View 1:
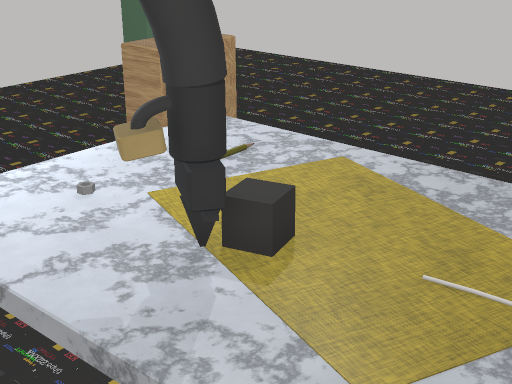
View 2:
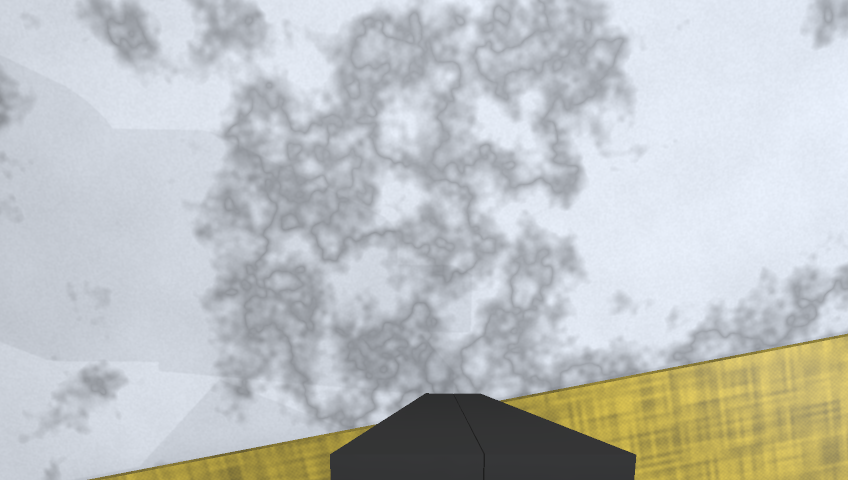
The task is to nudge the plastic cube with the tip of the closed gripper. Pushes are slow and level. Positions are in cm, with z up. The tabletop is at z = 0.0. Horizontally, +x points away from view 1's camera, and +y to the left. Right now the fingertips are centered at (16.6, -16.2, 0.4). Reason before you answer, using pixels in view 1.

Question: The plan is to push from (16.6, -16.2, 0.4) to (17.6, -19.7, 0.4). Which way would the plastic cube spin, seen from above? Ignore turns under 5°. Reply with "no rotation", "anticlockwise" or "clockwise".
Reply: Center of mass: (258, 216)
Path: (201, 244) to (236, 240)
The line of the push goes through the center of mass.
That leaves almost no lever to turn it.
Answer: no rotation
